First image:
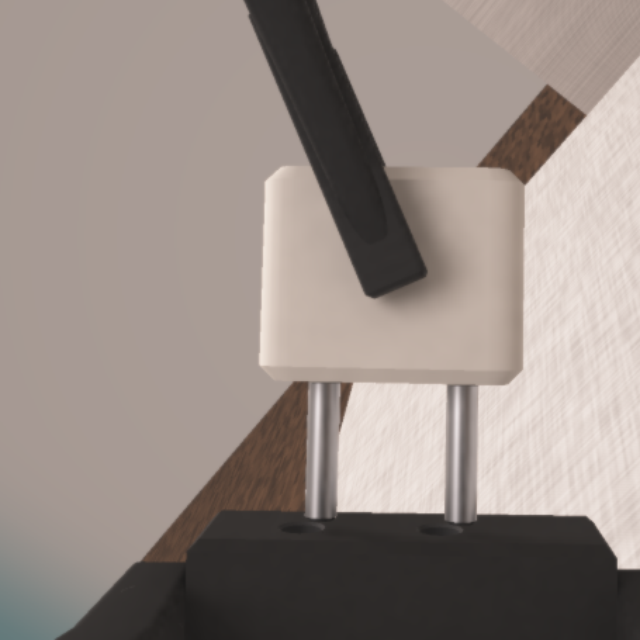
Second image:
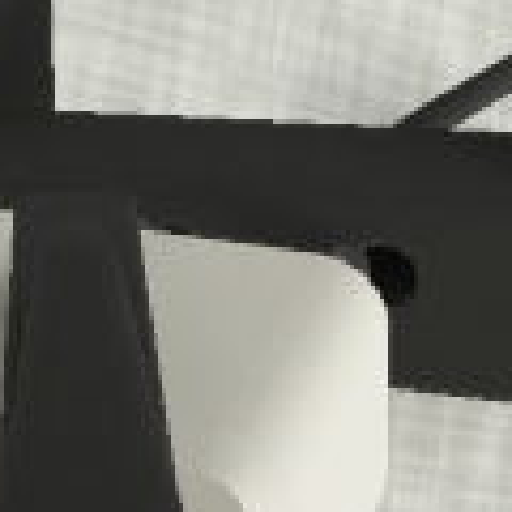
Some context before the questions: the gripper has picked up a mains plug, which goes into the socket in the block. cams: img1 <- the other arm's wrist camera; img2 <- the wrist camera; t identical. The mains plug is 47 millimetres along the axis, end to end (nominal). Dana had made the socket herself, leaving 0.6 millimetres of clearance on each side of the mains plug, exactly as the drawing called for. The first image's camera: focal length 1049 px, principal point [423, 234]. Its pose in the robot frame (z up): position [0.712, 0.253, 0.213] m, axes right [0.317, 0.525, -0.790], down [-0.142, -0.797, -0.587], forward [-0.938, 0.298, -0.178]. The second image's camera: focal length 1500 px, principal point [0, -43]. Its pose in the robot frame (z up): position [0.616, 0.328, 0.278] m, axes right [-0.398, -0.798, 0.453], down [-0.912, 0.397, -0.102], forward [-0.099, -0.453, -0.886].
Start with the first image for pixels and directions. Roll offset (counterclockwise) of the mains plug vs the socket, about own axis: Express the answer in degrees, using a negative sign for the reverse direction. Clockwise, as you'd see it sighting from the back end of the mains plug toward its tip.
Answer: -3

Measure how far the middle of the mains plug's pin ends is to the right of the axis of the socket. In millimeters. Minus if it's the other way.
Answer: 3

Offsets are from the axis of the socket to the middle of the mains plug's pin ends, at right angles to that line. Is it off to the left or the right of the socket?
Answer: right

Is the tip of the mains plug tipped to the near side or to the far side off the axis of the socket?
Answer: near side

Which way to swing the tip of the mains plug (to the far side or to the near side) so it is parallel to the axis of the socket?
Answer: far side

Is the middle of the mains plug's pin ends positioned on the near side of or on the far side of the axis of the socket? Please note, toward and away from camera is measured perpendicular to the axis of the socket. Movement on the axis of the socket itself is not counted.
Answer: near side

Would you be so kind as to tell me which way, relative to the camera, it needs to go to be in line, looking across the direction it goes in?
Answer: Away from the camera

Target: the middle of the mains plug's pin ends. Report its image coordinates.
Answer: [390, 521]

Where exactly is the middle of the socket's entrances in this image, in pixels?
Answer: [370, 528]

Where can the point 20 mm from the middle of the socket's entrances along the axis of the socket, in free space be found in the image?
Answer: [373, 382]

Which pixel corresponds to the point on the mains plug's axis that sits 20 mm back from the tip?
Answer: [393, 372]

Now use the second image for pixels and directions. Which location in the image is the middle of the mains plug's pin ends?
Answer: [237, 249]

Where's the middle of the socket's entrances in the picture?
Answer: [273, 267]

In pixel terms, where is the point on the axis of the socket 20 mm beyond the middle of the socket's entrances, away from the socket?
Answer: [200, 355]

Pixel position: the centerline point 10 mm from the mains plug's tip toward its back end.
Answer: [200, 296]

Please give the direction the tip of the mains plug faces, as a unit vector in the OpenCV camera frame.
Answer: [0.44, -0.22, 0.87]

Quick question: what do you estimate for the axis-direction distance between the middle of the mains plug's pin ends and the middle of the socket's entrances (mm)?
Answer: 1

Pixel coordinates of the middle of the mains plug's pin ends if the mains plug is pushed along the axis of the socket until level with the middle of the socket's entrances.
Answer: [242, 244]

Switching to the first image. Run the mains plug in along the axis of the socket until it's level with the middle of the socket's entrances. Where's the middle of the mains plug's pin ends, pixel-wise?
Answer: [390, 532]
